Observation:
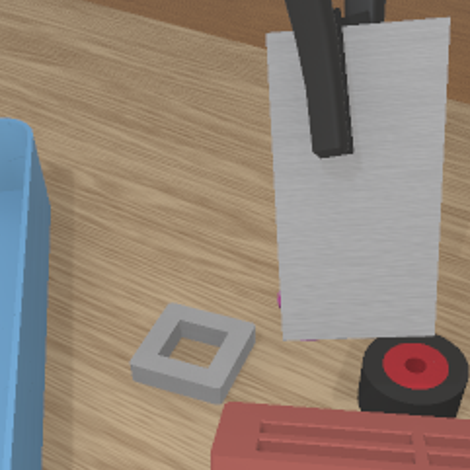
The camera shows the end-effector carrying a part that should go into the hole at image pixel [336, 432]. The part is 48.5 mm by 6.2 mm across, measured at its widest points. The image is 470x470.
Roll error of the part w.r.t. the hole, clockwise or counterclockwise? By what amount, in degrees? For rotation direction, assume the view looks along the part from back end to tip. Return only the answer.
clockwise, 0.1°
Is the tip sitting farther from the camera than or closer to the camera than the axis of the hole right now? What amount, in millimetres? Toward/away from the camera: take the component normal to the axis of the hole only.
farther, 14 mm
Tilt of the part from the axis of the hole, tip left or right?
right
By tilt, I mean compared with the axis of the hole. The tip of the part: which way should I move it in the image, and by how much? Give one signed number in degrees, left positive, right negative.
6.3°
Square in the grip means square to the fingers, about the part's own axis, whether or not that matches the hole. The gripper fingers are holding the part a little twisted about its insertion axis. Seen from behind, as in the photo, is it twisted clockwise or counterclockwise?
Counterclockwise
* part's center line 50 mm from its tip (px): (356, 174)
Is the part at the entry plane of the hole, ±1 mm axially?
no
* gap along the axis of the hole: 29 mm
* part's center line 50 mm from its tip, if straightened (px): (375, 174)
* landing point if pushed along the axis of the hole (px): (348, 414)
